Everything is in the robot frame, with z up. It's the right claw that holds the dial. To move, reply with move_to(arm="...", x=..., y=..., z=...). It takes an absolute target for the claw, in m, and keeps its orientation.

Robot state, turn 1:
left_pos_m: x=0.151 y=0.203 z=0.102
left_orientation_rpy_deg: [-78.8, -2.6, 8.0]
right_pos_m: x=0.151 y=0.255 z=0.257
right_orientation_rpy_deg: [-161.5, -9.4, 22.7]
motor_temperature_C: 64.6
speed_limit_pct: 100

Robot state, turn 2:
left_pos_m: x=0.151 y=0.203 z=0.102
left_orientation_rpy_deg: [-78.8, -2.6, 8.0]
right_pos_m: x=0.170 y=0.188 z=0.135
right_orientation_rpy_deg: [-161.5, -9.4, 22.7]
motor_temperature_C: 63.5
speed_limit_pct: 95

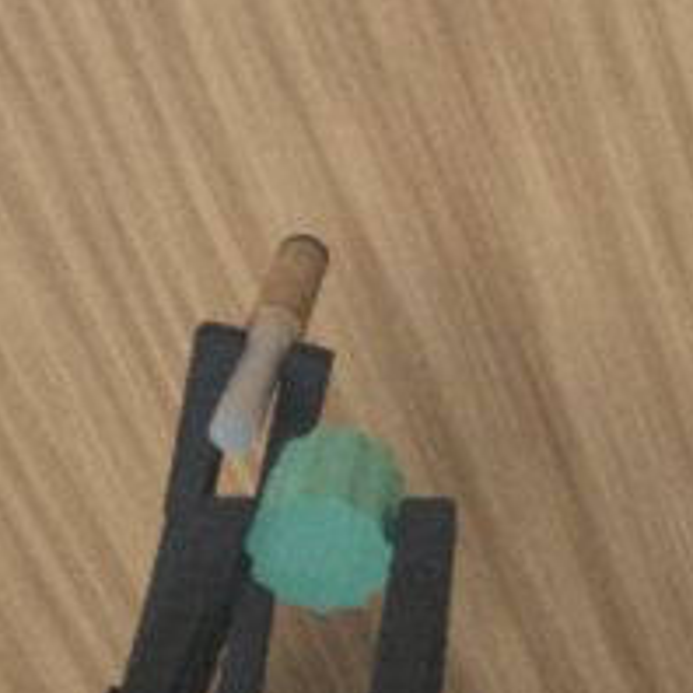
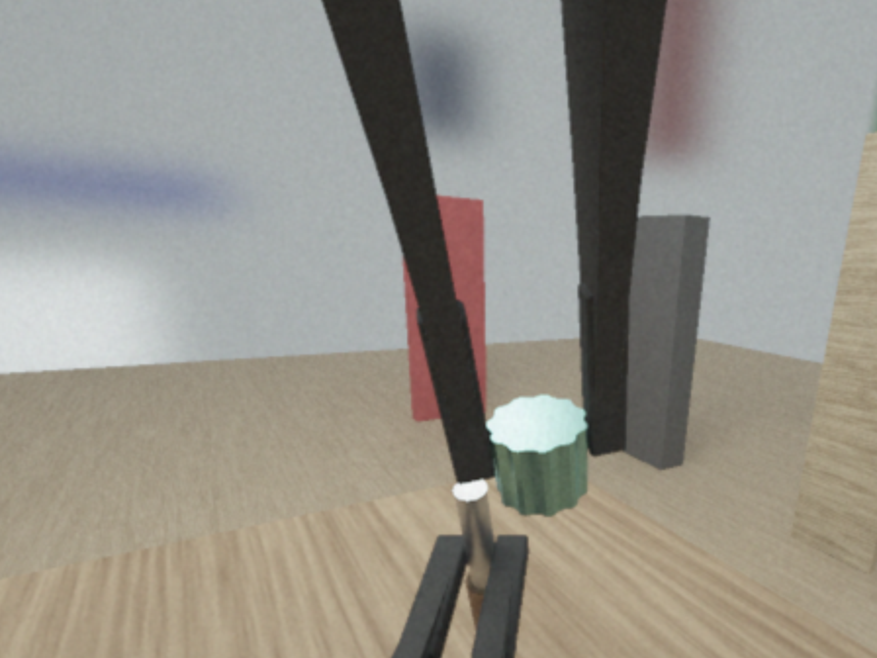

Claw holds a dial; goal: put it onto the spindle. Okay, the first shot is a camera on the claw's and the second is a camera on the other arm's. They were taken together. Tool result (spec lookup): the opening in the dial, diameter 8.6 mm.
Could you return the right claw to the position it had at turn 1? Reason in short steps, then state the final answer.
Now at x=0.170 y=0.188 z=0.135
Move by x=-0.019 y=0.067 z=0.122
x: 0.170 - 0.019 = 0.151
y: 0.188 + 0.067 = 0.255
z: 0.135 + 0.122 = 0.257
Answer: move_to(arm="right", x=0.151, y=0.255, z=0.257)
